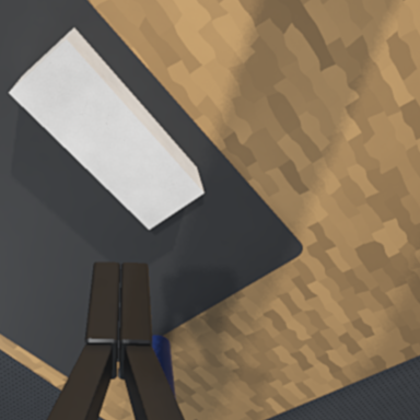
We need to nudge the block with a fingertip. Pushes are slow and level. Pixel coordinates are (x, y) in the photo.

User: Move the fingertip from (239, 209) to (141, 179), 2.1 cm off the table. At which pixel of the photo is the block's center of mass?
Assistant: (113, 134)

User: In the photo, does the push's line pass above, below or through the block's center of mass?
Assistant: Below it

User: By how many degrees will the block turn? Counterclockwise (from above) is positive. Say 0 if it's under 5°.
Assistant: -11
